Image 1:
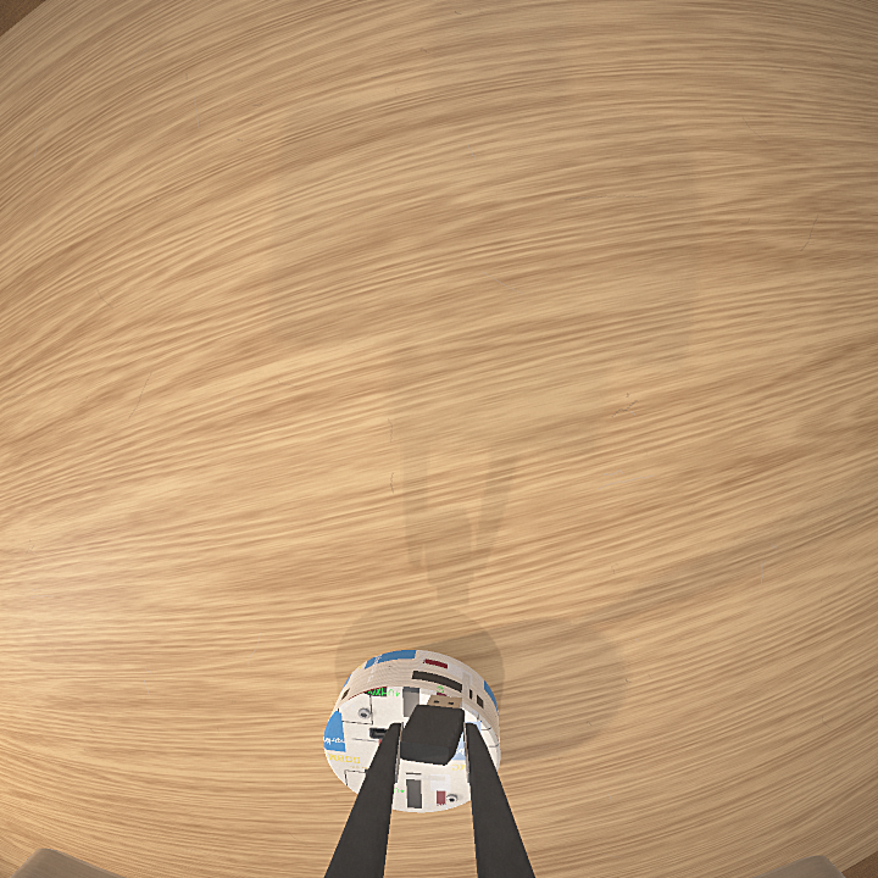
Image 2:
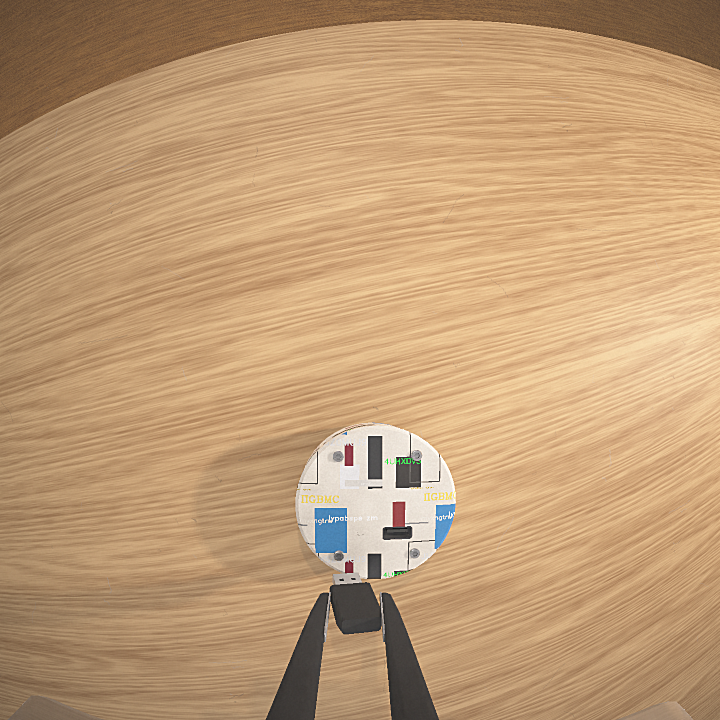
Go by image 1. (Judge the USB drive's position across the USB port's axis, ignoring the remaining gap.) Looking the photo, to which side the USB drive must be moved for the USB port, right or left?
Left
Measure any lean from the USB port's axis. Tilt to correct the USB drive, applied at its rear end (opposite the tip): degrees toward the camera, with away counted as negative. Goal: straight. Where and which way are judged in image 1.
-7°
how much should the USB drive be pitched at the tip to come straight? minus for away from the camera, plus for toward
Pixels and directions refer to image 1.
+7°
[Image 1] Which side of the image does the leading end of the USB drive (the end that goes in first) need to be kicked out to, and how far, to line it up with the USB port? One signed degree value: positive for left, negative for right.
9°
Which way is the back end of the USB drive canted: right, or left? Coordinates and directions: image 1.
It's canted left.
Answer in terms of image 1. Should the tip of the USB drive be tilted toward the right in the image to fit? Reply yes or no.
no
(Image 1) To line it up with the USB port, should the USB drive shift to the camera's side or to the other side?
the other side
